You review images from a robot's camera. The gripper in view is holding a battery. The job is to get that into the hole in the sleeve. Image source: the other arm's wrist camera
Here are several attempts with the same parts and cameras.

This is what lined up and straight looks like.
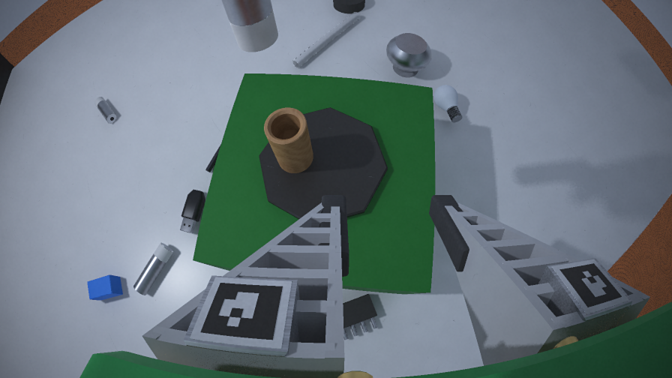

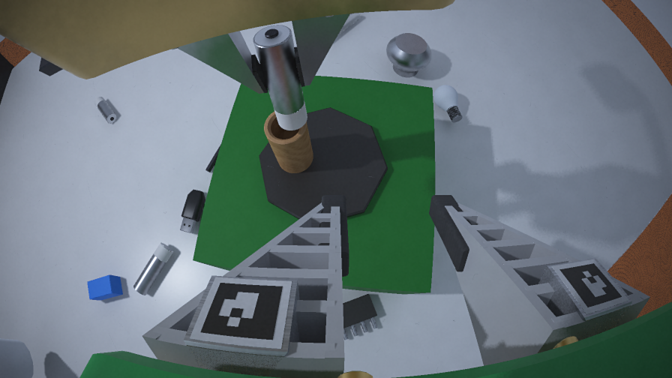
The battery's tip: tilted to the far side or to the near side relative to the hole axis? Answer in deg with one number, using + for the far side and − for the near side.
-6
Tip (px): (292, 119)
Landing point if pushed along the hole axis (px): (294, 123)
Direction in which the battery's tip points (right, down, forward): [0.04, 0.43, 0.90]
